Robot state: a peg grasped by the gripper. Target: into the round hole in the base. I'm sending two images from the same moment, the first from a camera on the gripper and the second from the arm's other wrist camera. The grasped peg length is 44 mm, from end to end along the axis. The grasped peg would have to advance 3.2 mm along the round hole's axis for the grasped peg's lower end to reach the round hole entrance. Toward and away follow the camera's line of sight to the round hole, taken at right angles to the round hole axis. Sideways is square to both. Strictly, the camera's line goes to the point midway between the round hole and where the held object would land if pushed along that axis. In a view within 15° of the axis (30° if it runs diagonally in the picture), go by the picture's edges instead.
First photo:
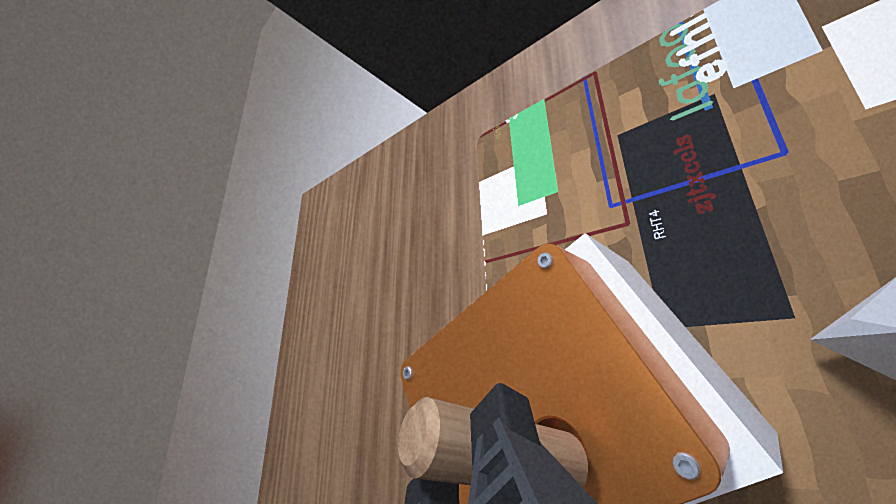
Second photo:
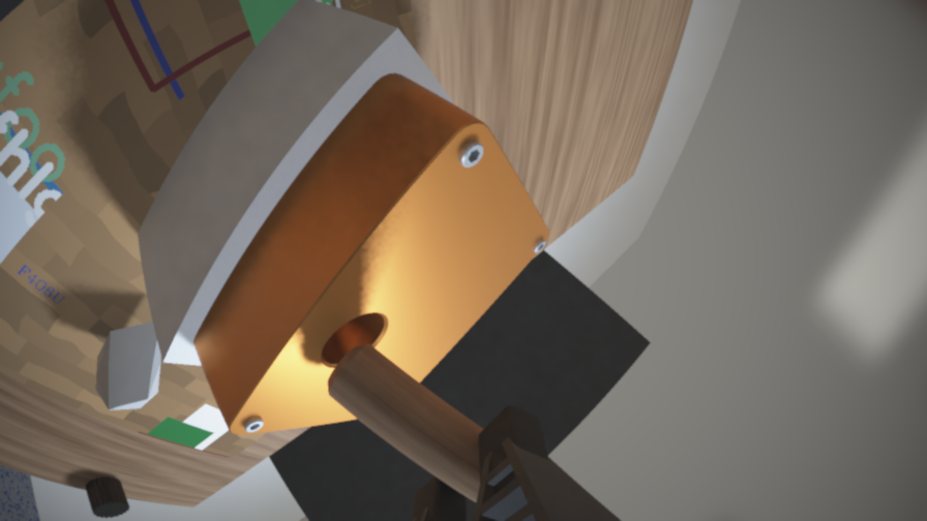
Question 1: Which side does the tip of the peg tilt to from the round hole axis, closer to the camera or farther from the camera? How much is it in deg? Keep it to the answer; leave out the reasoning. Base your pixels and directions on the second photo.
closer, 15°

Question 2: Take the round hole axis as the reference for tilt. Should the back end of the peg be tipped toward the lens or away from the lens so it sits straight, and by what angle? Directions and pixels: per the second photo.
Toward the lens, 15°
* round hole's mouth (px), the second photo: (355, 341)
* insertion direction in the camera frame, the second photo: [-0.65, -0.62, 0.44]
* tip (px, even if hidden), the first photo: (568, 463)
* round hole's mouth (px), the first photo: (555, 451)

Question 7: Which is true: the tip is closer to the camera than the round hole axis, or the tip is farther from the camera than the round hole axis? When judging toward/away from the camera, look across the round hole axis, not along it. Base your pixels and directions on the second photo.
closer

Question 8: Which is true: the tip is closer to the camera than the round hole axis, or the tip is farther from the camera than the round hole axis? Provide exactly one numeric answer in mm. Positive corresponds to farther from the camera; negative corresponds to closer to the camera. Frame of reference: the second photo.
-1
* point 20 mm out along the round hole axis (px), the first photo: (514, 470)
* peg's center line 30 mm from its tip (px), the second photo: (463, 455)
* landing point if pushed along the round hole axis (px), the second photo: (335, 352)
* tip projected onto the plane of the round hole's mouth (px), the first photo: (574, 460)
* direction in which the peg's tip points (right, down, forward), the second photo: [-0.80, -0.59, 0.11]
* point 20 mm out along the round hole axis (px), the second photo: (413, 416)
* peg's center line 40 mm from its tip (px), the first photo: (431, 437)
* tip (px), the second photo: (343, 364)

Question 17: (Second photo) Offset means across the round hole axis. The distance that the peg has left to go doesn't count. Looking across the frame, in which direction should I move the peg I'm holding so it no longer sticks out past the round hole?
To the right.

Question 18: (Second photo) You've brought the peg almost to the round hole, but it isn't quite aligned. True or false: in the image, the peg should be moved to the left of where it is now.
False

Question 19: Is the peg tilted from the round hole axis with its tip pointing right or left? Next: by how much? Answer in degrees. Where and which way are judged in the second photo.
left, 15°

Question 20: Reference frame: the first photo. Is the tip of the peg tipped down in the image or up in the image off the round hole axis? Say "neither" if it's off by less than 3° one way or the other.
down

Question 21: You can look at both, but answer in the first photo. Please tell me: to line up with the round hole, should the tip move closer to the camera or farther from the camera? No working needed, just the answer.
farther

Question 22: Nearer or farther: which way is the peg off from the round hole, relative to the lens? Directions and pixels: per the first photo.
Nearer
